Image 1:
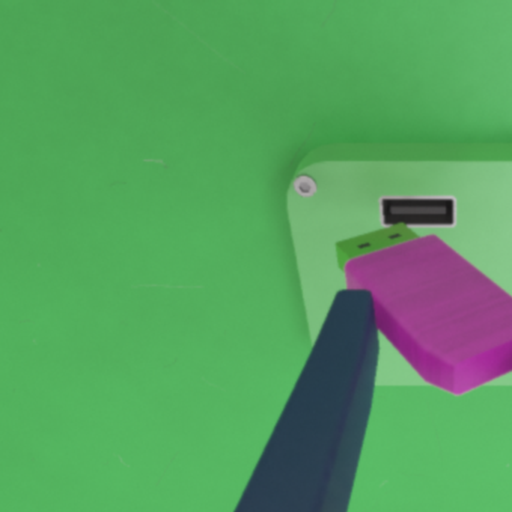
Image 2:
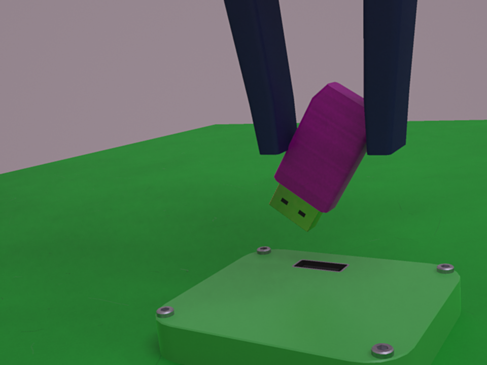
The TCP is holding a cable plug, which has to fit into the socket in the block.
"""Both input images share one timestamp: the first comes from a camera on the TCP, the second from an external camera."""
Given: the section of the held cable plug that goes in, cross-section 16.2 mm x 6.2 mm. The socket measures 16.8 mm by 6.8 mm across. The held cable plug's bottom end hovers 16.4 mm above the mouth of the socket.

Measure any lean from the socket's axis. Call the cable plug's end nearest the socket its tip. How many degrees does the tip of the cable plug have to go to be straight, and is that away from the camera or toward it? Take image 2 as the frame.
17°, toward the camera

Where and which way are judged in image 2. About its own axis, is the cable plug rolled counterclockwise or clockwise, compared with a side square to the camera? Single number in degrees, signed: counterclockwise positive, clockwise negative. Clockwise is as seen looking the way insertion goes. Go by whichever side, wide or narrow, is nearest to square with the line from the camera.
-16

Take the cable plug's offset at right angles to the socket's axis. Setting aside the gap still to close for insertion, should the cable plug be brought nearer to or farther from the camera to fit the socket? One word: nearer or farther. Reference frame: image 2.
nearer

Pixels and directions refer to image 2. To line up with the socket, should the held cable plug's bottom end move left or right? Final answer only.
right

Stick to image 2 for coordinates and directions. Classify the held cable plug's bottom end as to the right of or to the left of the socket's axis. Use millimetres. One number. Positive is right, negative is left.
-8.2

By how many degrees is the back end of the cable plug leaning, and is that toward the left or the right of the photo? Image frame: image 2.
28°, toward the right.

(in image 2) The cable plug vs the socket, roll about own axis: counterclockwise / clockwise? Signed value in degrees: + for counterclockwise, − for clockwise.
0

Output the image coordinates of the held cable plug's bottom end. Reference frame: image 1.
(370, 244)

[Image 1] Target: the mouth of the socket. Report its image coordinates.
(418, 211)

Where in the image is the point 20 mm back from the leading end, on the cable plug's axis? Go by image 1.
(417, 288)

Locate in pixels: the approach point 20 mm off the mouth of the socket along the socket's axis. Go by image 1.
(414, 255)

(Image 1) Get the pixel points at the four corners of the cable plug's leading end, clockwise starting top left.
(334, 242), (402, 221), (404, 246), (337, 267)

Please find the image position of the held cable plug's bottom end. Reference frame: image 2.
(291, 215)

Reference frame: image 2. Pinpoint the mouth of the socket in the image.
(320, 265)

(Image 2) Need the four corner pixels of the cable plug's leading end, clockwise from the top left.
(268, 204), (277, 199), (315, 226), (307, 232)

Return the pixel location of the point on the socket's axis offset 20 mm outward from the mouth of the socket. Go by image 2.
(316, 207)

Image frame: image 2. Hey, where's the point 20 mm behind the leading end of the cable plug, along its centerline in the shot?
(317, 167)

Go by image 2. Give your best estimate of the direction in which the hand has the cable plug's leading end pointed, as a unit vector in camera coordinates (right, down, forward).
[-0.37, 0.80, 0.47]

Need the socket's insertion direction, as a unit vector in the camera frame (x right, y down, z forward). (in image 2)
[0.09, 0.98, 0.20]

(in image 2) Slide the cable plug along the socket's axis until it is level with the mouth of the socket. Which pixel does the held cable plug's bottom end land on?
(295, 262)

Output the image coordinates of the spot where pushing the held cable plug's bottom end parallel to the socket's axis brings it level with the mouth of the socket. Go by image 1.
(377, 209)

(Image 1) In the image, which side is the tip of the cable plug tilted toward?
Left

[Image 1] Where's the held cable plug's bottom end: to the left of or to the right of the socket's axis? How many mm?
9.4 mm left
